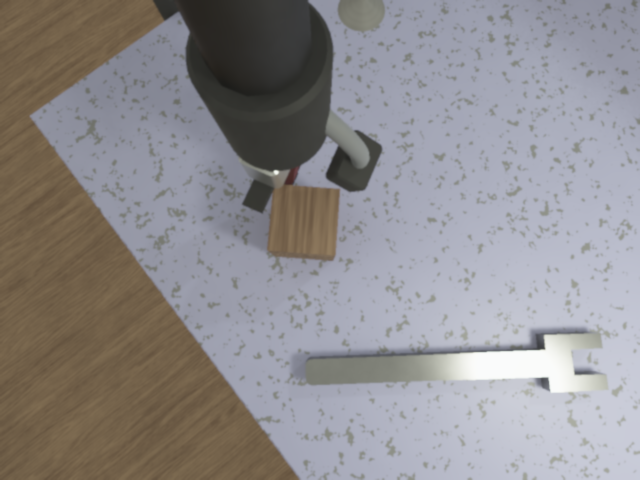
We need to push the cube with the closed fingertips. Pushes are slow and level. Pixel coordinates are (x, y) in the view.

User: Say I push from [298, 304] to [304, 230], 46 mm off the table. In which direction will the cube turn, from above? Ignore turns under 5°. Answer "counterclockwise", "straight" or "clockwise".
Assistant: straight

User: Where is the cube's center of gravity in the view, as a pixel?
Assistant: [305, 225]
